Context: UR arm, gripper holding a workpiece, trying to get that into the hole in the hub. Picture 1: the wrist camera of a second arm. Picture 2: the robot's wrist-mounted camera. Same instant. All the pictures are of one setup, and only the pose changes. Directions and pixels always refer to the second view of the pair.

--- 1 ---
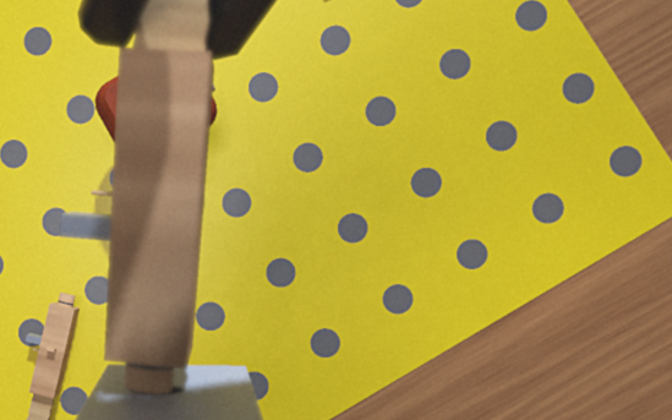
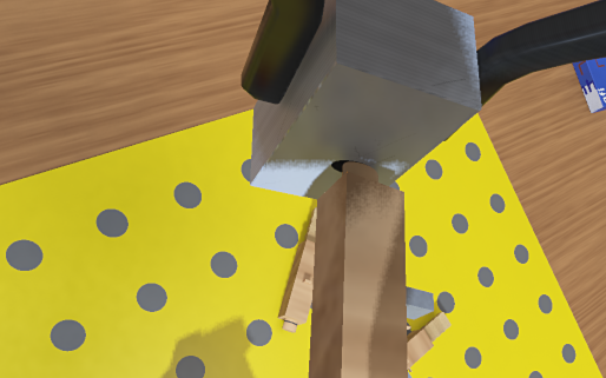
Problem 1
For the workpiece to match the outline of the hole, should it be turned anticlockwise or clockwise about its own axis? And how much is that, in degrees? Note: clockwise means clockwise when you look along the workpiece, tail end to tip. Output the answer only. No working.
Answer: Anticlockwise, 4°

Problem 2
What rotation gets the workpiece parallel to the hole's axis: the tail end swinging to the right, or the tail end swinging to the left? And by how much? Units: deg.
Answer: Right, 2°

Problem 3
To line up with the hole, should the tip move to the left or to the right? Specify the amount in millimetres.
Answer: Left, 1 mm

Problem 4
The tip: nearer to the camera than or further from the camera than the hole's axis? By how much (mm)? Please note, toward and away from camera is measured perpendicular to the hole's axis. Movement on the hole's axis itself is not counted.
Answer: 0 mm
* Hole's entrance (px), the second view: (352, 168)

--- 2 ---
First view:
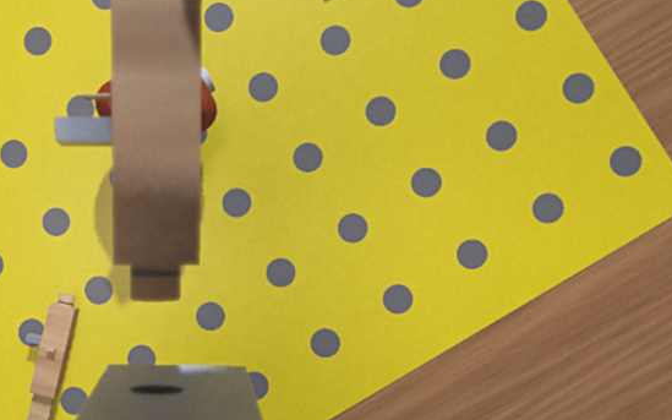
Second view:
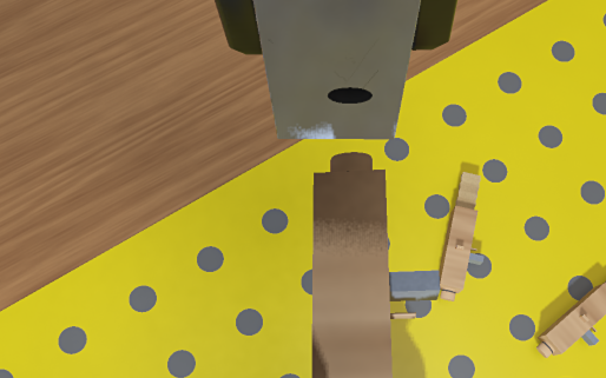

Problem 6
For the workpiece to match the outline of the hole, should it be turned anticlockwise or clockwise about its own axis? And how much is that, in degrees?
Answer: Clockwise, 6°

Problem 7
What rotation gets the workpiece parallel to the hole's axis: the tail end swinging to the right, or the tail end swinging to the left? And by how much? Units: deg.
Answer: 0°

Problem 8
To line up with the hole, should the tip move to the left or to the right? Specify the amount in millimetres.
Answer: 0 mm

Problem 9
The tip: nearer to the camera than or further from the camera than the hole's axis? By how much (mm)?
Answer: Nearer, 2 mm
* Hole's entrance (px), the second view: (349, 95)
